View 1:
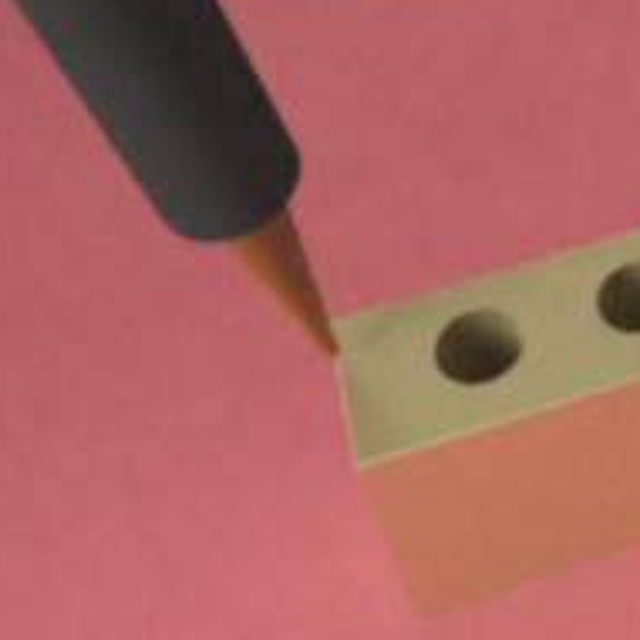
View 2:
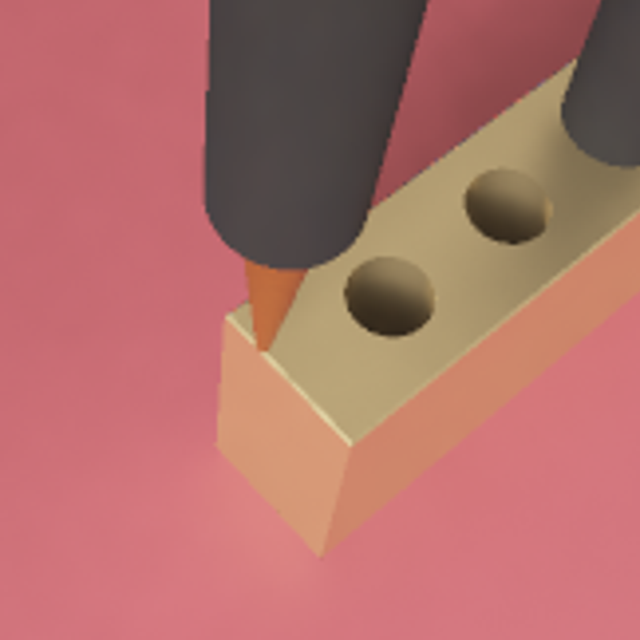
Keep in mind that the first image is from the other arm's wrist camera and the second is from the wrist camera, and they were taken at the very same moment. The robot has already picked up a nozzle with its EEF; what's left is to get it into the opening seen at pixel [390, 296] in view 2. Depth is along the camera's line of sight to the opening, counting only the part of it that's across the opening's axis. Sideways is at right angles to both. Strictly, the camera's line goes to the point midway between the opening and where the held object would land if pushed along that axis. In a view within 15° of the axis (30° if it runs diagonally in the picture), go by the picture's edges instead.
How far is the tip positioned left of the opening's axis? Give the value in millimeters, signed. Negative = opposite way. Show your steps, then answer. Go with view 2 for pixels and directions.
Tip at (263, 344), opening at (390, 296)
Gap along the axis ≈ 2.2 mm
Pushed straight in, it lands at (262, 352)
Its miss has a component of 114.2 px left
Scale that way ≈ 8.49 px/mm
Offset = 114.2 / 8.49 = 13.5 mm
So: 13.5

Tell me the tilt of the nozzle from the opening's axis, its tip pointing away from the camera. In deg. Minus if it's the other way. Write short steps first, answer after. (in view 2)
If it were straight, the nozzle would be seen about 27° from end-on
It's seen about 21° from end-on
Its rear end leans 27 - 21 = 6° toward the camera, so its tip points away from the camera
So: 6

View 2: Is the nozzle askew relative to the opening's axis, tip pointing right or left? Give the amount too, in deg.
Left, 1°

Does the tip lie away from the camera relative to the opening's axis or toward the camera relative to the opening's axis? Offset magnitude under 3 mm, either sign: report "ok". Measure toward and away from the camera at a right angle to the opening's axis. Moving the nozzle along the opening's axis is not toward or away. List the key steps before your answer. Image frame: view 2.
View 2: tip at (263, 344), opening at (390, 296)
View 1: tip at (332, 351), opening at (479, 346)
Let g be the gap along the axis, d the offset away from view 2's camera, and s the offset to the right in view 2
s ≈ -13.4 mm
In view 2 it looks -9.1 mm out along the axis: 0.5 g + 0.86 d + 0.06 s = -9.1
In view 1 it looks -16.6 mm across the axis (right is positive): 0.81 d + 0.59 s = -16.6
Solving: g = 1.9 mm, d = -10.7 mm
So: Toward
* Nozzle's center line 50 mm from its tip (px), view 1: (193, 122)
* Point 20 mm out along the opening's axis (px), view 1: (451, 249)
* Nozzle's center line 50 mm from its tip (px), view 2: (296, 134)
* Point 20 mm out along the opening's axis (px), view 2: (414, 206)
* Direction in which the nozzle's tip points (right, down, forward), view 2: [-0.14, 0.29, 0.95]
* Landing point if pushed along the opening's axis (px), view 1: (335, 361)
